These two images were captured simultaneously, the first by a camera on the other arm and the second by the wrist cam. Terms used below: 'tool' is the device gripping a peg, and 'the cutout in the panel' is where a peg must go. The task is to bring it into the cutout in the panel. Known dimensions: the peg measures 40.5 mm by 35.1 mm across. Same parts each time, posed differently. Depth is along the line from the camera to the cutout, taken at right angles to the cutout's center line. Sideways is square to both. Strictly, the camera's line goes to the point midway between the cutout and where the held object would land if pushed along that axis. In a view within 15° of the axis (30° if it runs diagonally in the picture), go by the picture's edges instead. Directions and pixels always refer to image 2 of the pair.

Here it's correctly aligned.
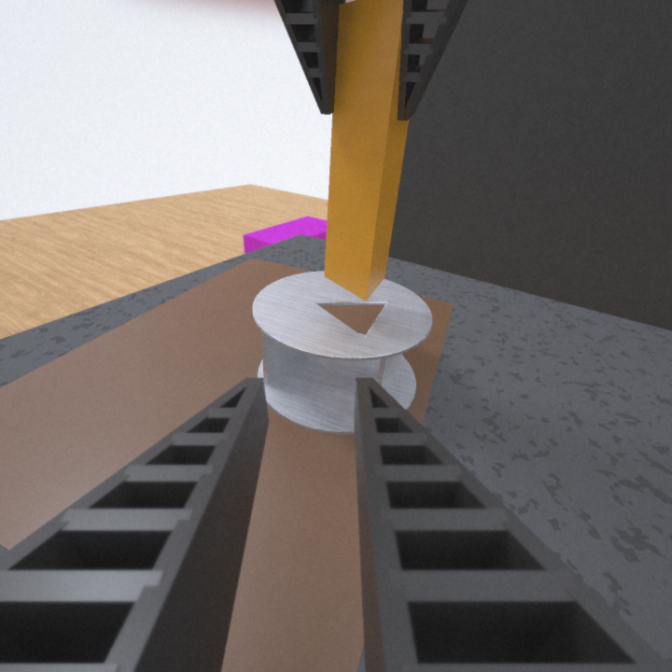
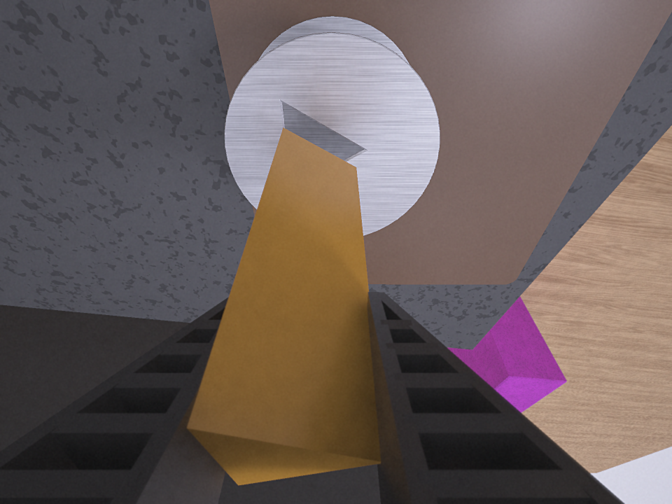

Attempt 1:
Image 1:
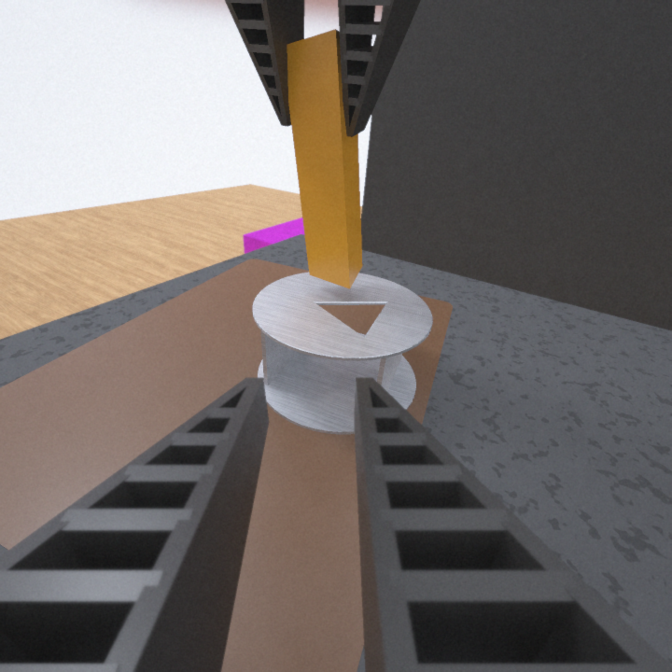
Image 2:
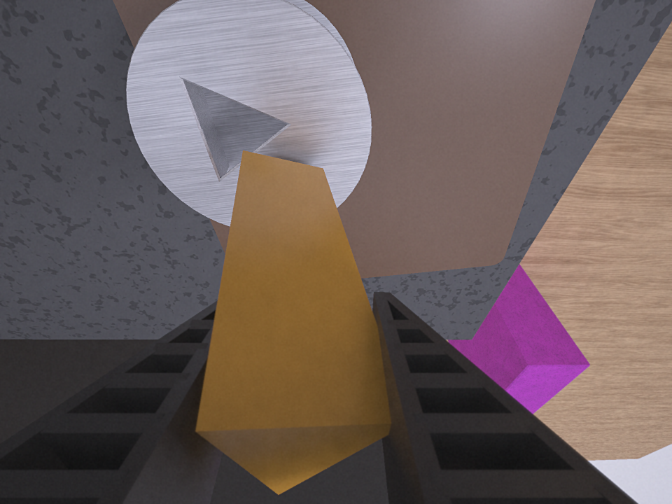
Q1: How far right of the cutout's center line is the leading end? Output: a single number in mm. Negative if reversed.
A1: 30

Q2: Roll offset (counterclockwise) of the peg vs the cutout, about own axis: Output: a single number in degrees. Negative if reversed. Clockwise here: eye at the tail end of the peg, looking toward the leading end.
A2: 7

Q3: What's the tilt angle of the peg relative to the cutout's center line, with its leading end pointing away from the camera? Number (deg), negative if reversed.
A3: 6

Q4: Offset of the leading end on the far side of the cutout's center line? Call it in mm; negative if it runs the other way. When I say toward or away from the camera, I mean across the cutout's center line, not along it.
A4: 9

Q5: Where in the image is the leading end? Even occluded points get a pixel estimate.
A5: [280, 180]

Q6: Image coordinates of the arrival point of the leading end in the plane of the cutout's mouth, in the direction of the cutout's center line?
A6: [282, 170]

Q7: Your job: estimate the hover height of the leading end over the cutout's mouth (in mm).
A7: 12 mm

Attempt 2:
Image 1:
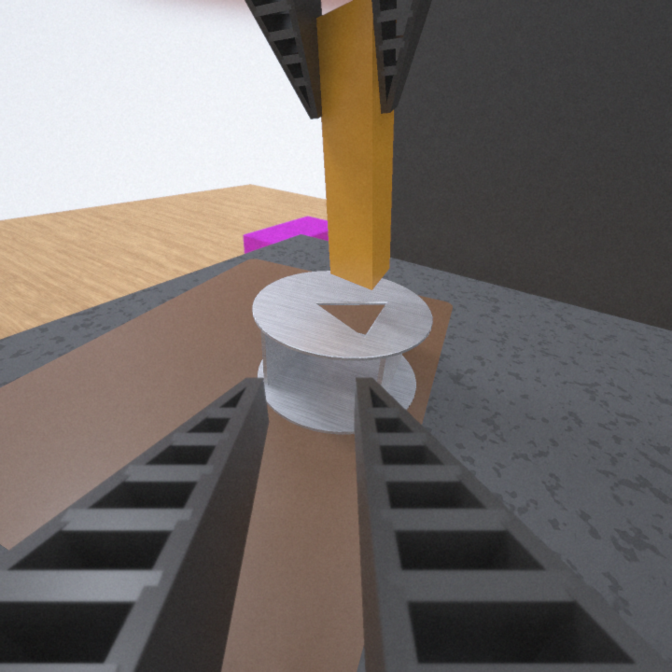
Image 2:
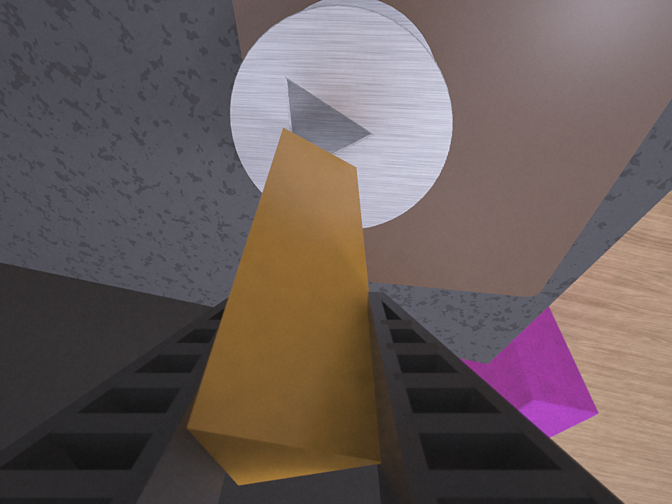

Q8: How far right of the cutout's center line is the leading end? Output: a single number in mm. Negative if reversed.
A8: 4

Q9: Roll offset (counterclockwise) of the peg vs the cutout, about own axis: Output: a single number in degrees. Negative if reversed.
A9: 0

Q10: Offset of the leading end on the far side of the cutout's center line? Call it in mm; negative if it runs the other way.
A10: 9

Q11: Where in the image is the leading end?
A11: [310, 167]

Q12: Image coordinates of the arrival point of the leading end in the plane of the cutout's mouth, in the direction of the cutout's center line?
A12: [317, 149]

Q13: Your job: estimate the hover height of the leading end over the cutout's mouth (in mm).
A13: 21 mm

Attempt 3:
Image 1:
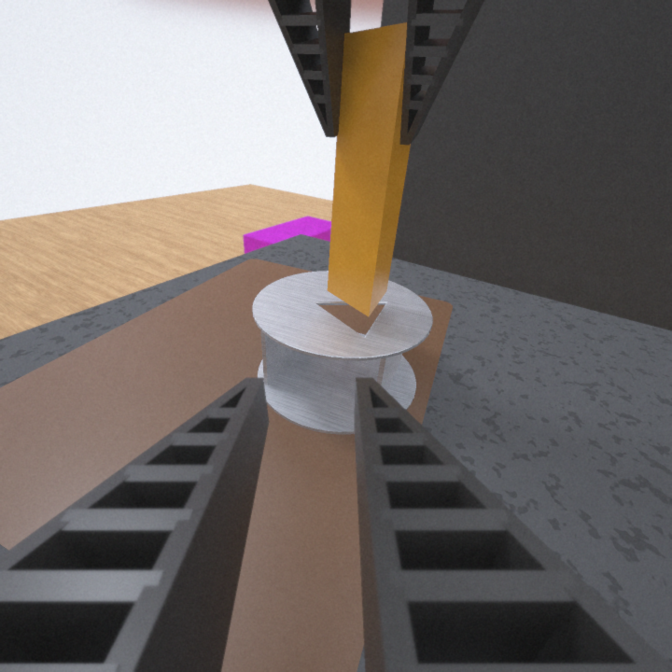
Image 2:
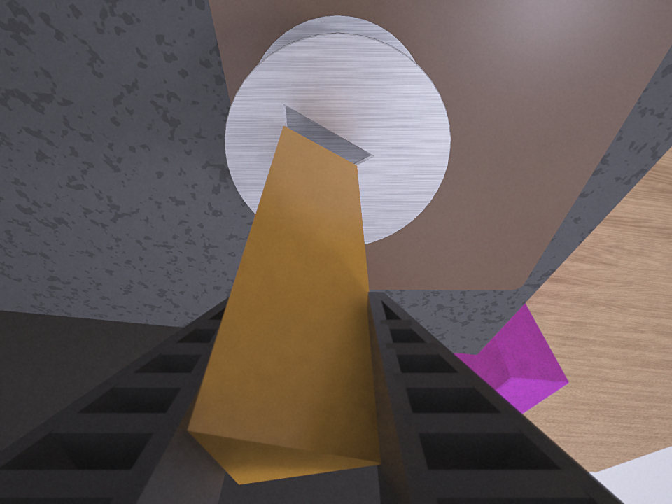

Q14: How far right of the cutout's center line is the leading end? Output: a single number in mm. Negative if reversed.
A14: -3

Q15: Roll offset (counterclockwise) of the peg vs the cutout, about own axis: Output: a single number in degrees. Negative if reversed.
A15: 0

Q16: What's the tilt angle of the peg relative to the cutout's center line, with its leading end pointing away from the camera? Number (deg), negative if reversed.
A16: 0

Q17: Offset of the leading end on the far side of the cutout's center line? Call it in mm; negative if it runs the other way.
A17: 0

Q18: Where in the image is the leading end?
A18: [311, 165]

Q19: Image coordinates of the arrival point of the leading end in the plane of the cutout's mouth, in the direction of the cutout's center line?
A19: [312, 156]

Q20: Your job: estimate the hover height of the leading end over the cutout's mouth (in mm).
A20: 10 mm
